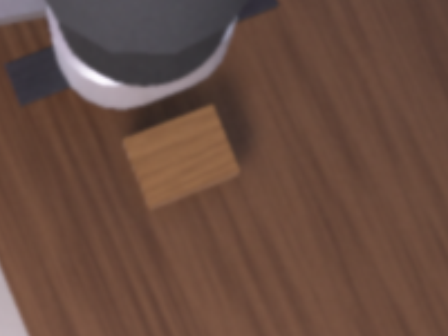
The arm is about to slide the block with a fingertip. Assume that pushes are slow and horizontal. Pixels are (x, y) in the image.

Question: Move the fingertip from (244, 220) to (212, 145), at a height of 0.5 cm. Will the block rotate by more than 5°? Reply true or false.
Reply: true
